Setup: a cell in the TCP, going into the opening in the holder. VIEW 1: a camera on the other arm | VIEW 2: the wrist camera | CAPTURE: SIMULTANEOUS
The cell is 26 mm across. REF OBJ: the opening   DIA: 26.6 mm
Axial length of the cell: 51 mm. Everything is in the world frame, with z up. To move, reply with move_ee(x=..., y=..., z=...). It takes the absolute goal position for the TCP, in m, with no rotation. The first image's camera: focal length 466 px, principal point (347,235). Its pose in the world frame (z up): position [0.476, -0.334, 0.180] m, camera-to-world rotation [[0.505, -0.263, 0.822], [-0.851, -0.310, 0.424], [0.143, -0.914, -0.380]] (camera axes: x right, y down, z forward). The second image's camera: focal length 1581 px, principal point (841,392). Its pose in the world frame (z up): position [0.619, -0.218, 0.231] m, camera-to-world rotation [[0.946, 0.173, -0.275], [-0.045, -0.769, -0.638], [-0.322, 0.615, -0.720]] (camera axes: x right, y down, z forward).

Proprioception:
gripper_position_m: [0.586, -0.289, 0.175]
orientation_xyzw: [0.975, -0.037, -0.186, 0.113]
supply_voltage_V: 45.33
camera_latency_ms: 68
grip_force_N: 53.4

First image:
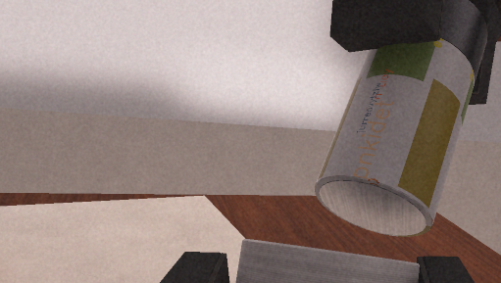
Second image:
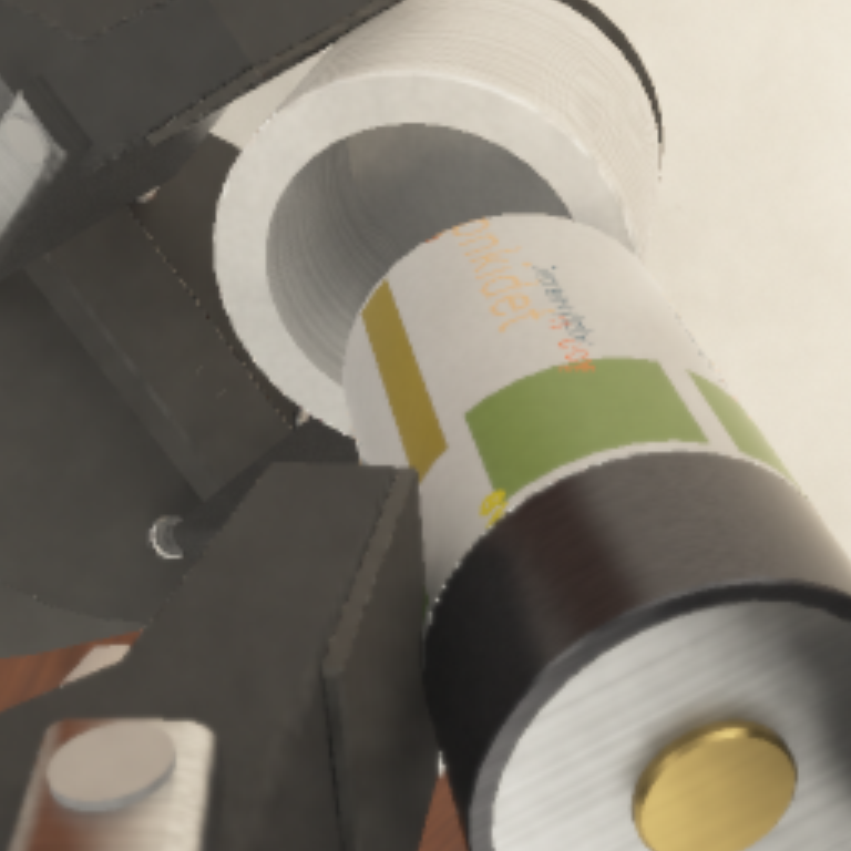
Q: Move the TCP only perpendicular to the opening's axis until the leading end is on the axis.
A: move_ee(x=0.579, y=-0.285, z=0.177)

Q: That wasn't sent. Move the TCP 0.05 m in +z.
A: move_ee(x=0.586, y=-0.289, z=0.225)
